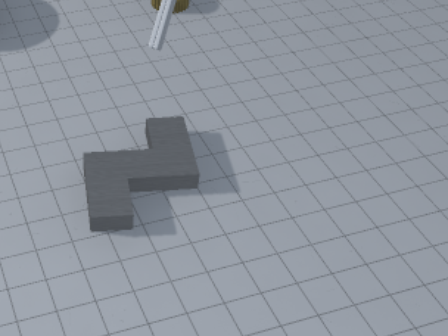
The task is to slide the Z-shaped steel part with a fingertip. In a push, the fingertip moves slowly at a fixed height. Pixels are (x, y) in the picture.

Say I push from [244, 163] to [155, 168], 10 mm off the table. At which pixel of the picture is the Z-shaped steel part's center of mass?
[139, 170]

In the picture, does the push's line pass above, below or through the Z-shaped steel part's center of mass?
Through it

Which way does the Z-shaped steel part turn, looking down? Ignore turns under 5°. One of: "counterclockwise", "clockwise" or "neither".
neither
